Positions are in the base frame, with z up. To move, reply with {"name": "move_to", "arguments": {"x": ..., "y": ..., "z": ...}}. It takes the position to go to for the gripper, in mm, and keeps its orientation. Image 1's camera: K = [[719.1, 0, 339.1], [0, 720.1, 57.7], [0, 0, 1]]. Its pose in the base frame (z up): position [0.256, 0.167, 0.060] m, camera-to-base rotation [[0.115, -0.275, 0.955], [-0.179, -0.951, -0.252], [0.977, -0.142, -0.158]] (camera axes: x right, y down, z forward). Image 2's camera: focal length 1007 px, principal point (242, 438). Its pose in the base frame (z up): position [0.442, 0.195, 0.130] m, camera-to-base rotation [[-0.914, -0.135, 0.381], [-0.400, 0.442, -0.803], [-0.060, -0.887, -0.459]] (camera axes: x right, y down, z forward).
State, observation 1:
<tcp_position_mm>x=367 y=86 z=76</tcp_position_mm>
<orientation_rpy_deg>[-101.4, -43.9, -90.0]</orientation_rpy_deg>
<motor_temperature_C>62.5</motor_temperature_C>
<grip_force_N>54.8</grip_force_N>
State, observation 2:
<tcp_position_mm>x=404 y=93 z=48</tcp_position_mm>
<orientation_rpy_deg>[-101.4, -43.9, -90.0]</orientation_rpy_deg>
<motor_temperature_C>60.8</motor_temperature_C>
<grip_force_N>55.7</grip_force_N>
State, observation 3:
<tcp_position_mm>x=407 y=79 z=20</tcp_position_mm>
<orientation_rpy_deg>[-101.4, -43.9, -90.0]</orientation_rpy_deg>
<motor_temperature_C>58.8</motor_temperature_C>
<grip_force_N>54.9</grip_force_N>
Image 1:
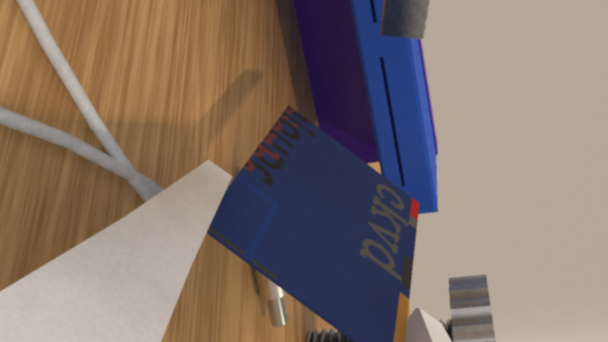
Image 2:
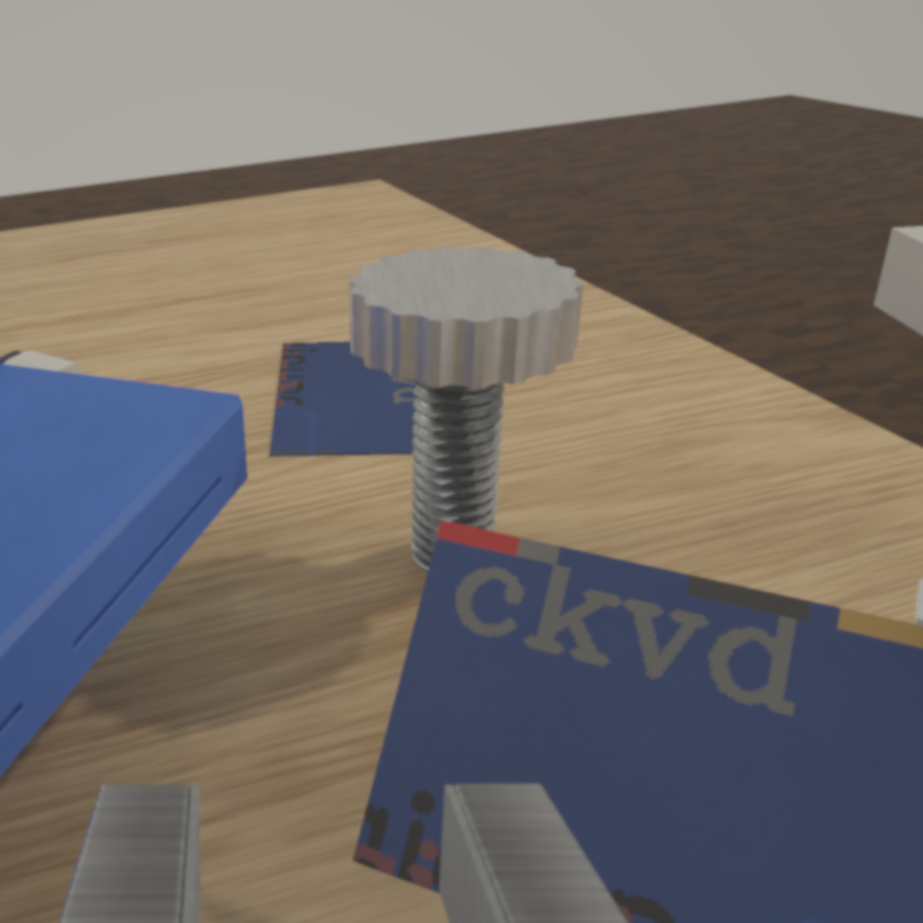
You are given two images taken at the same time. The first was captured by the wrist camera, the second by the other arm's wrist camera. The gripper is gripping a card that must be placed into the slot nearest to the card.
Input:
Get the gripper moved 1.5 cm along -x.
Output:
{"name": "move_to", "arguments": {"x": 392, "y": 79, "z": 20}}

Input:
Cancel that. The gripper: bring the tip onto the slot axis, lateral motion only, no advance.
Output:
{"name": "move_to", "arguments": {"x": 407, "y": 71, "z": 30}}

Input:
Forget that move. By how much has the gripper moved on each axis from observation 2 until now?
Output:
x=3 y=-14 z=-28

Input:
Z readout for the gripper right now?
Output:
20
